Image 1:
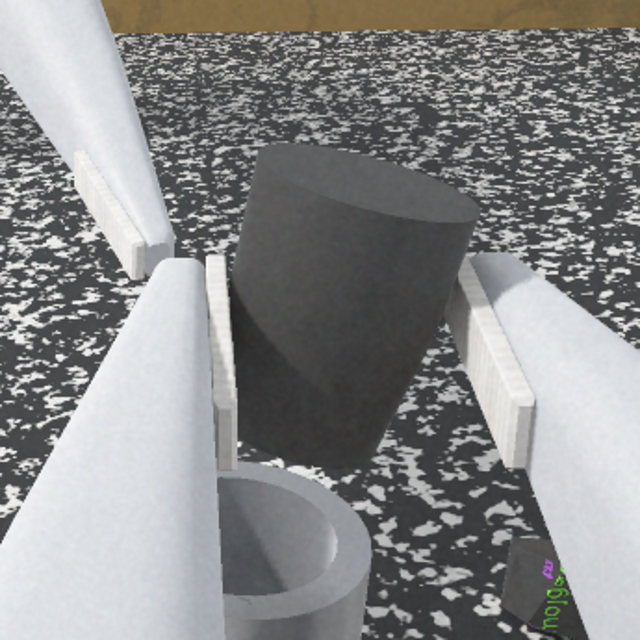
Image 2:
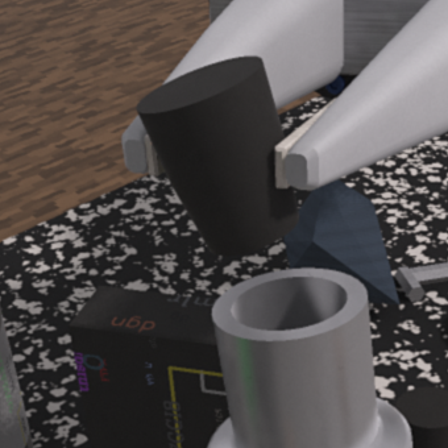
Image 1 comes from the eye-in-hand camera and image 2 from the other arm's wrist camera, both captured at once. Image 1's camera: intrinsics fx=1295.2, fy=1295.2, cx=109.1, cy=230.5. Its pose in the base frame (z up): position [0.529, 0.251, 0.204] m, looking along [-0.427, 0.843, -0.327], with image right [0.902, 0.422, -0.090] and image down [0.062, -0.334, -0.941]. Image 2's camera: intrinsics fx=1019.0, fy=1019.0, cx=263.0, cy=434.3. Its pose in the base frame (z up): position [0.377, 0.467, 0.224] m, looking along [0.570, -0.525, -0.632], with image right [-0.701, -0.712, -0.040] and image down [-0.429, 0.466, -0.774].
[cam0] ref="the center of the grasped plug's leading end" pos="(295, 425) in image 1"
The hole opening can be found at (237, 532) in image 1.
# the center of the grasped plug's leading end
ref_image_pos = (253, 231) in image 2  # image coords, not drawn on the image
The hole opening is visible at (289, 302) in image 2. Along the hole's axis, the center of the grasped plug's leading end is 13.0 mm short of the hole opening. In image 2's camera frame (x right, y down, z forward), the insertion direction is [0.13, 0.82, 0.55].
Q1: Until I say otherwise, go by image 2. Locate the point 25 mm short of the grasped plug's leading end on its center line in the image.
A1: (201, 90)

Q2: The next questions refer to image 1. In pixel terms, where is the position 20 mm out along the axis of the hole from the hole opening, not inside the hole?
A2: (251, 360)

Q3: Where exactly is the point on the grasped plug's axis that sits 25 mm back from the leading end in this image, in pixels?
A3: (365, 190)

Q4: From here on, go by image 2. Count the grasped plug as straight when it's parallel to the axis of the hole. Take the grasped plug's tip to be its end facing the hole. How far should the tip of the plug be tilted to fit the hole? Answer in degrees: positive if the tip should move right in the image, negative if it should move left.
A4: -11.4°

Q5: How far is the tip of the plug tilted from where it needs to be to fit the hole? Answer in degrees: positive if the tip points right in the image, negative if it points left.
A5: +11.4°

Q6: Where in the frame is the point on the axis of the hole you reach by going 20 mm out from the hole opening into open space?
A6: (274, 193)

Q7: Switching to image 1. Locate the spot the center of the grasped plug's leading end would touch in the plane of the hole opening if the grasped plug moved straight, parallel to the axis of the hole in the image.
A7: (284, 535)

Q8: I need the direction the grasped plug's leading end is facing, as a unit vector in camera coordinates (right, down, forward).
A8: [-0.22, 0.93, 0.31]

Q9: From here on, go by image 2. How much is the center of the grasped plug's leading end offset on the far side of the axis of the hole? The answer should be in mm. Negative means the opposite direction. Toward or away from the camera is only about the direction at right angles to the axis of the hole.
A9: +2.2

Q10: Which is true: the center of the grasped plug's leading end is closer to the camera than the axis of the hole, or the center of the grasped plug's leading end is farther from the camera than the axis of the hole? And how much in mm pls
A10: Farther, 2.2 mm

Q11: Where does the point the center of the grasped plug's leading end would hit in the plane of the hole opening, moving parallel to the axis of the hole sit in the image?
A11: (263, 300)

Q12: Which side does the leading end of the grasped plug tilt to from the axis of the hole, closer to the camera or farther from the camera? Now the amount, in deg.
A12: Closer, 0.8°
